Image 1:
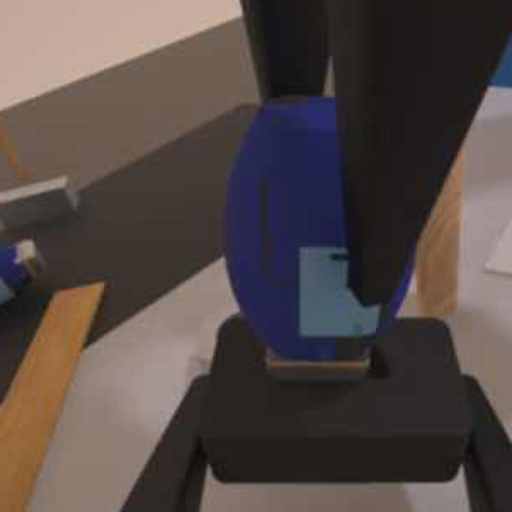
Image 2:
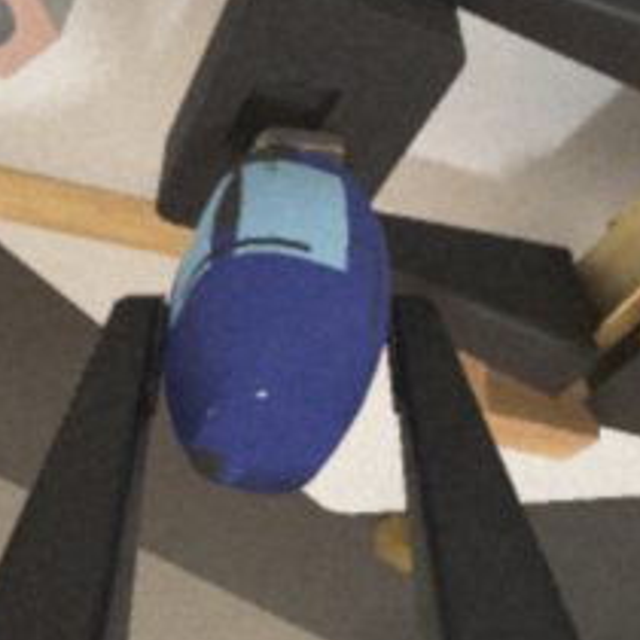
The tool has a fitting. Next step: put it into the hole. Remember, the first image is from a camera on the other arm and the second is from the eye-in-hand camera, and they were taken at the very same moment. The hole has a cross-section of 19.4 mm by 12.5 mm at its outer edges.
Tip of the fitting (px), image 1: [317, 361]
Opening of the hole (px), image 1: [341, 354]
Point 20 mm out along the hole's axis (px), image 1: [342, 276]
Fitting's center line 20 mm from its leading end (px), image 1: [319, 277]
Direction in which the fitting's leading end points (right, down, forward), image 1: [-0.04, 0.78, 0.62]
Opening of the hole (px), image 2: [277, 128]
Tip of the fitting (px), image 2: [286, 163]
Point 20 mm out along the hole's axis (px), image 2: [274, 230]
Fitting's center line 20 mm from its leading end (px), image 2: [278, 261]
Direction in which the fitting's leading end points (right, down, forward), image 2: [0.03, -0.63, 0.77]
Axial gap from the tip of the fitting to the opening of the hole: 1.5 mm
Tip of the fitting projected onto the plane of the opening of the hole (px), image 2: [286, 156]
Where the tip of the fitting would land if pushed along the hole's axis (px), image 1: [317, 366]
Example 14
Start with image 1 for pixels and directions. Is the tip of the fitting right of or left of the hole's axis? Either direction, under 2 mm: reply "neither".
Left
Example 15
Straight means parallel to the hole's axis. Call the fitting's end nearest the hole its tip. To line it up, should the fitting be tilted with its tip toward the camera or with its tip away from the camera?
Tilt it 3° with its tip away from the camera.
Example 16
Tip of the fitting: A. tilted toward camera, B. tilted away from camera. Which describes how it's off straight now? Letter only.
A
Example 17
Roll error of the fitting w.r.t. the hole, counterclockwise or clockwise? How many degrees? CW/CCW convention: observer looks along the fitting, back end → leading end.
1° counterclockwise
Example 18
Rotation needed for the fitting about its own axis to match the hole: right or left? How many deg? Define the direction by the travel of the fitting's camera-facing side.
1° left
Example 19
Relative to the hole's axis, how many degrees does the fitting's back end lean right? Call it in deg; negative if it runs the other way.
2
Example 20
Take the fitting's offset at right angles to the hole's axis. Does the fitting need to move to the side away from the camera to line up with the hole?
Yes
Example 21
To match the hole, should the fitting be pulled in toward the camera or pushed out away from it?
Pushed out
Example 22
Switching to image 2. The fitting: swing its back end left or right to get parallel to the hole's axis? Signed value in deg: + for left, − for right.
-2
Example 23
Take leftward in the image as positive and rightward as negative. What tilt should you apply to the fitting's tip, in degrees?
2°
